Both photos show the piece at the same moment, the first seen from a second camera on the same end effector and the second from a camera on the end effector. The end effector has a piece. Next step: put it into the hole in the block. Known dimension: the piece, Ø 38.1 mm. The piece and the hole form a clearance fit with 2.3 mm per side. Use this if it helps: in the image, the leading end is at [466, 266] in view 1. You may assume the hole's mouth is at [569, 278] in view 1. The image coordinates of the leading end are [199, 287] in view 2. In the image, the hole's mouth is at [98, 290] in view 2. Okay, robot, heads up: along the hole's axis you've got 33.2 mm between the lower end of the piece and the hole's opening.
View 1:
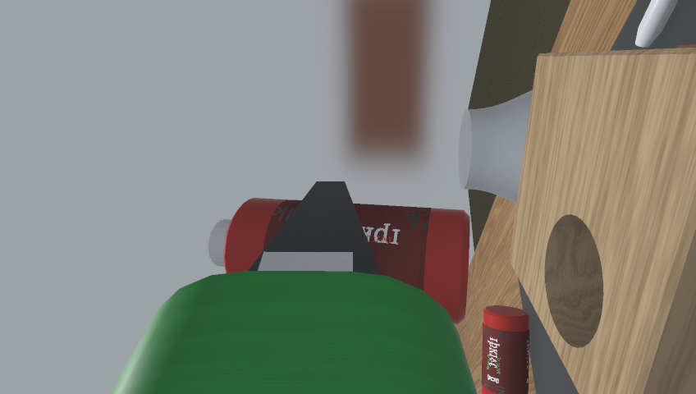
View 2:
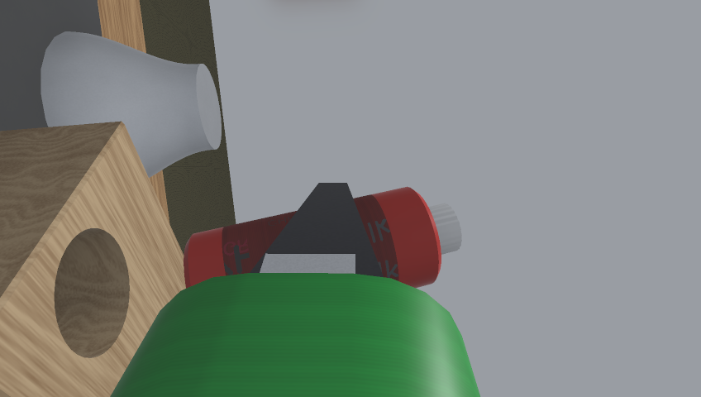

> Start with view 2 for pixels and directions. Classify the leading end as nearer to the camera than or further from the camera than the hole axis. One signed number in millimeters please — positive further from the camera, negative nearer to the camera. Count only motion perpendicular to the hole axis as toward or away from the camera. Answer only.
1.8
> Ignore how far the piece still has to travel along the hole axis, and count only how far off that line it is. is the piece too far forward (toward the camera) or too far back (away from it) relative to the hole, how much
too far back, 1.8 mm
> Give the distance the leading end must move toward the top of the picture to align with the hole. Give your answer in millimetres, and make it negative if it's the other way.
2.9
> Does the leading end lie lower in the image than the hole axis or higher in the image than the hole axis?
Lower
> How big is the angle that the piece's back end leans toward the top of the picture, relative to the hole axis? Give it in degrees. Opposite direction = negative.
7.5
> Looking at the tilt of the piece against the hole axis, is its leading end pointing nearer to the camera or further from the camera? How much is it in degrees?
4.3° nearer
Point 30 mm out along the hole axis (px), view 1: [475, 273]
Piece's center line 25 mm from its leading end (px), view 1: [393, 259]
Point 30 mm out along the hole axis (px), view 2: [188, 280]
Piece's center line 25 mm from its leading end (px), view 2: [271, 270]
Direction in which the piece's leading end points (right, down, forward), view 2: [-0.96, 0.21, -0.17]
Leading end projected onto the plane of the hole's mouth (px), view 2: [101, 299]
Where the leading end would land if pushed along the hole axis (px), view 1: [572, 271]
